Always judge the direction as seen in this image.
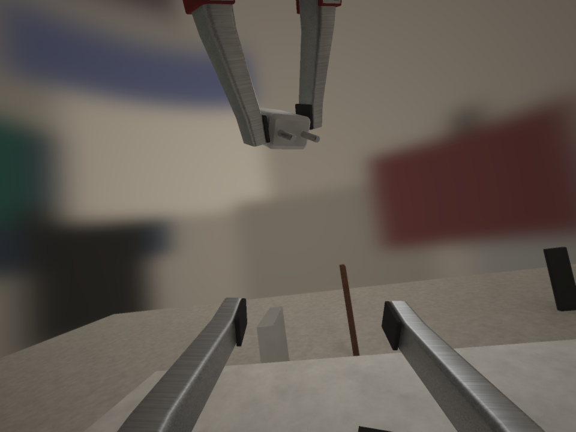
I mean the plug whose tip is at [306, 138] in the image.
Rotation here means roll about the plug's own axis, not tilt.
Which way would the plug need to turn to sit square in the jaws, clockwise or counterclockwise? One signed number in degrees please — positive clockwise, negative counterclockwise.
-14
